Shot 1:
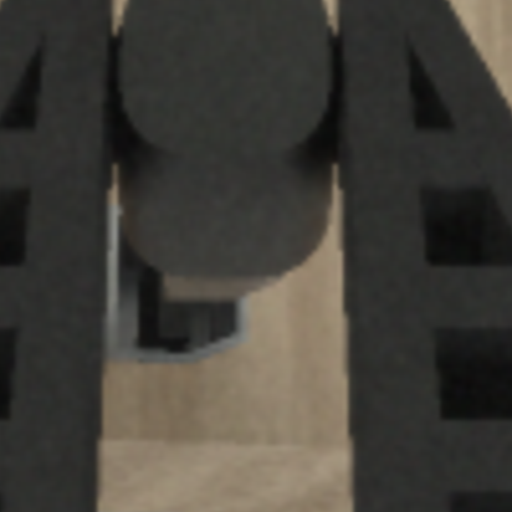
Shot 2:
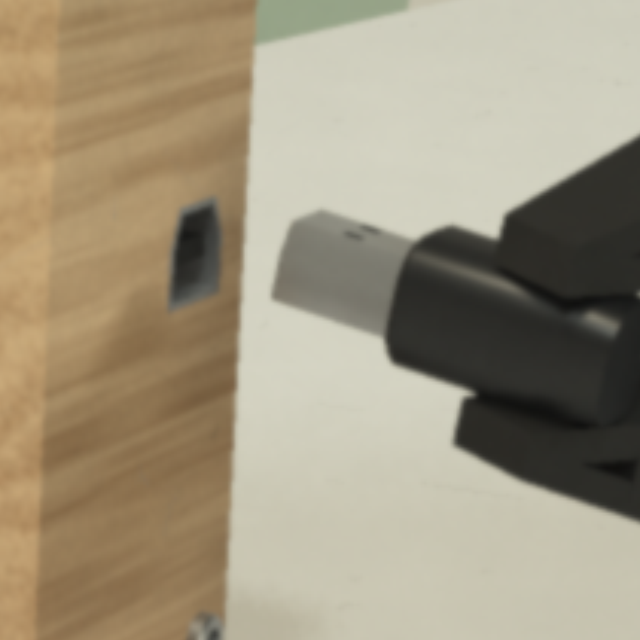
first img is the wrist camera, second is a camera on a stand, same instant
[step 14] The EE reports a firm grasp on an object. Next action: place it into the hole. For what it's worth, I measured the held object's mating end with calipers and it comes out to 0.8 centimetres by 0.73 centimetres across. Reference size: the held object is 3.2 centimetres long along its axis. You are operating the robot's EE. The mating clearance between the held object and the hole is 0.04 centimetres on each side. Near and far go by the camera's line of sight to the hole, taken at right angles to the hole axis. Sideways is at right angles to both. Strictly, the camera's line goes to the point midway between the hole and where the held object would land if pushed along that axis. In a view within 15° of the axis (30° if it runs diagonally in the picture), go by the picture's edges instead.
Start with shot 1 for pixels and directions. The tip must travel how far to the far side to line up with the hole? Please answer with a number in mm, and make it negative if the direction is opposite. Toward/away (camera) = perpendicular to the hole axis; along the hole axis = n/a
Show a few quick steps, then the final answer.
Shot 1: tip at [225, 234], hole at [177, 283]
Shot 2: tip at [297, 252], hole at [195, 252]
Let g be the gap along the axis, d the offset away from shot 1's camera, and s the offset to the right in shot 1
s ≈ 1.2 mm
In shot 1 it looks 4.0 mm out along the axis: 0.3 g + 0.95 d - 0.01 s = 4.0
In shot 2 it looks 8.9 mm out along the axis: 0.9 g - 0.43 d + 0.1 s = 8.9
Solving: g = 10.2 mm, d = 1.0 mm
Answer: -1.0

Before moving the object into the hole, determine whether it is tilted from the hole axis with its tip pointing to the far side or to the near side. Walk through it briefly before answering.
Tip at [225, 234]
30 mm back along its center line: [225, 65]
If it were straight, that would be at [316, 64]
The difference has a component of 43.0 px to the near side
At about 18.08 px/mm, that's 43.0 / 18.08 = 2.4 mm
Its tail end leans asin(2.4 / 30) = 5° that way, so its tip points to the far side
Answer: Far side

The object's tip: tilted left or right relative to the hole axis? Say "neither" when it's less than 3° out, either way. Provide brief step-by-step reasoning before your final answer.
Tip at [225, 234]
30 mm back along its center line: [225, 65]
If it were straight, that would be at [316, 64]
The difference has a component of 80.4 px left
At about 19.32 px/mm, that's 80.4 / 19.32 = 4.2 mm
Its tail end leans asin(4.2 / 30) = 8° that way, so its tip points right
Answer: Right
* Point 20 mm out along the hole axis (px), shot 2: [397, 285]
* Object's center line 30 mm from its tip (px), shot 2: [606, 356]
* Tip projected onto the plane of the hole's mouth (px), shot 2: [194, 236]
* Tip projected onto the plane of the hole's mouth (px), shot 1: [200, 280]

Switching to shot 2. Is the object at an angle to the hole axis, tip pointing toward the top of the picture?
Yes

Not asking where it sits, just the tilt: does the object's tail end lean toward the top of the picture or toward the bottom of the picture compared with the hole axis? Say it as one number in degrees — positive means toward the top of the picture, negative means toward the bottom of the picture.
-9
